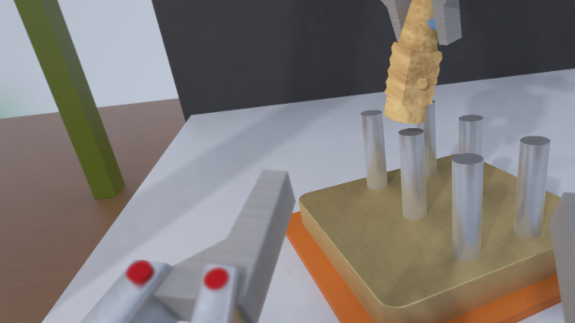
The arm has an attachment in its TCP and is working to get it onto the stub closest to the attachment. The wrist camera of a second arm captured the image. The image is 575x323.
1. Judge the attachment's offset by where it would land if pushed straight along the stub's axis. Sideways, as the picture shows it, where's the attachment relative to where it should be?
Too far left
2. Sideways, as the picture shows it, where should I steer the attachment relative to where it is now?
Further right
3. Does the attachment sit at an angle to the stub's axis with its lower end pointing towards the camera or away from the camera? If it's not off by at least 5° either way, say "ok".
ok
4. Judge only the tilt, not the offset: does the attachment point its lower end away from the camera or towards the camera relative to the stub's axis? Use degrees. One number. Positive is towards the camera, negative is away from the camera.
-1.8
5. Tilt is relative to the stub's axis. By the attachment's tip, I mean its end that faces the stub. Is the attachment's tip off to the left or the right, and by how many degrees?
The left, 13.0°
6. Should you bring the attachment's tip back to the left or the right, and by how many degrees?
The right, 13.0°
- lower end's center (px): x=404, y=116
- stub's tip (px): x=411, y=131
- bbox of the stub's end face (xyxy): [398, 127, 423, 135]
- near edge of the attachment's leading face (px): x=404, y=123
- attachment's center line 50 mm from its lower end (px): x=420, y=32
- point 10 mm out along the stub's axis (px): x=410, y=116
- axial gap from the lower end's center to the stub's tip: 11.5 mm
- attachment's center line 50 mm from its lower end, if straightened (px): x=400, y=31
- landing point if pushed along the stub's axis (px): x=405, y=134
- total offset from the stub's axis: 6.1 mm
